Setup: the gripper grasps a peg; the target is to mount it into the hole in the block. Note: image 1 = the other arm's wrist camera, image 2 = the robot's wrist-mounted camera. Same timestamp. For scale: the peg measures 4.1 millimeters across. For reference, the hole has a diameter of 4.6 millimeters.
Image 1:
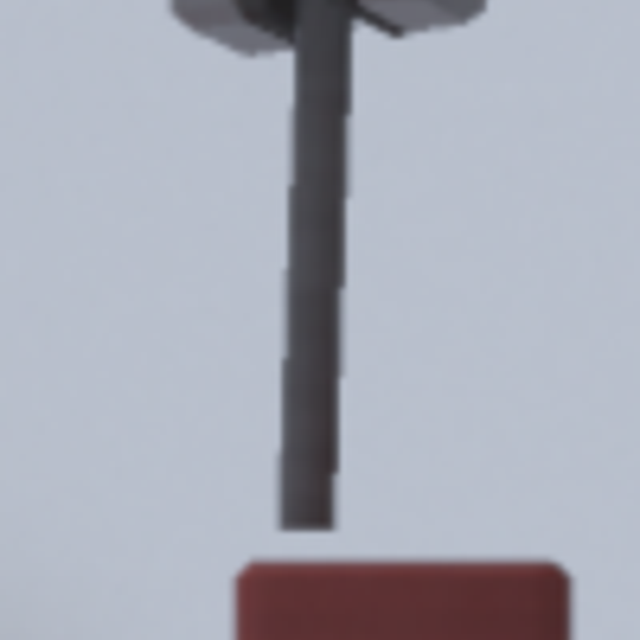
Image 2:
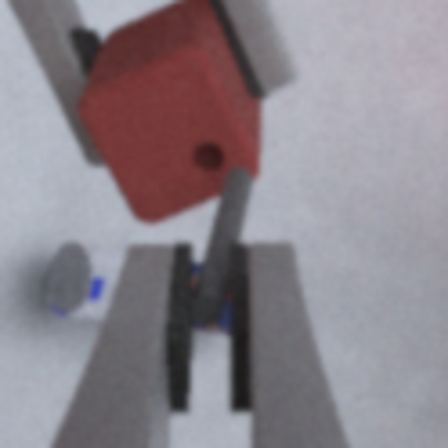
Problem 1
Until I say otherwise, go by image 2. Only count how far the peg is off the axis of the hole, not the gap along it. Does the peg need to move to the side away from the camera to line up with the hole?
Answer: No
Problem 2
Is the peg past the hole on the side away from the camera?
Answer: Yes
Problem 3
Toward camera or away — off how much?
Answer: 2 mm away from the camera.
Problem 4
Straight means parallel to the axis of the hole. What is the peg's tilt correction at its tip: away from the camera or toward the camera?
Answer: The tip needs 2° toward the camera.
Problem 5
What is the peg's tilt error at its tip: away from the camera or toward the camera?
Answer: The tip is off by 2° away from the camera.
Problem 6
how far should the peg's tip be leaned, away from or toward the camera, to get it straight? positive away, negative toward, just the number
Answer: -2°
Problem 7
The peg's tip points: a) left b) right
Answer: b
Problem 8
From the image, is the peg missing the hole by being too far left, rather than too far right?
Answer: No
